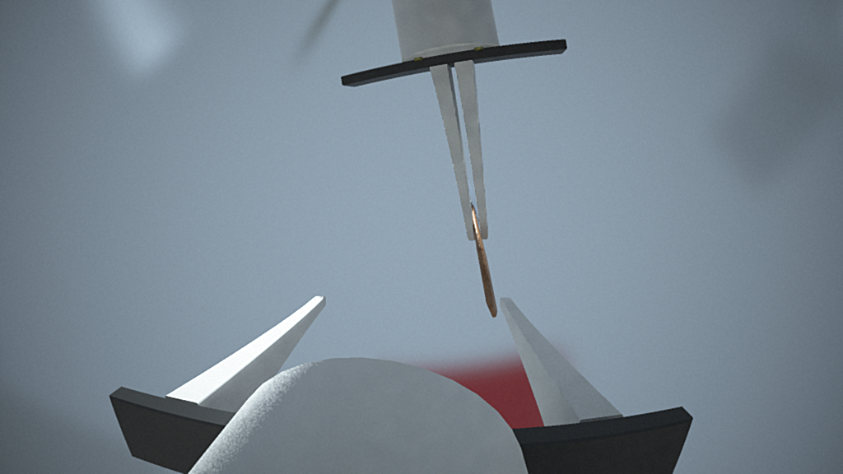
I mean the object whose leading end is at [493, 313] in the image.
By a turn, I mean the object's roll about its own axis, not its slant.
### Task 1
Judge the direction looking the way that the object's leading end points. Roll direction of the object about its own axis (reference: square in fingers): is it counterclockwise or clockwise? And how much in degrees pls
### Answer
9° clockwise
